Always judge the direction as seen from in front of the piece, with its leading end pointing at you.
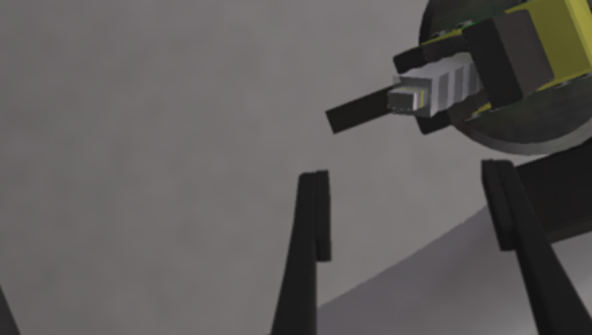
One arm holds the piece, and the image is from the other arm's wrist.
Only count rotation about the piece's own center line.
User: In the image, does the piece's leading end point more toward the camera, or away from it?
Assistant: toward

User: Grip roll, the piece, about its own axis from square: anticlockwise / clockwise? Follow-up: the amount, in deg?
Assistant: 25 degrees clockwise
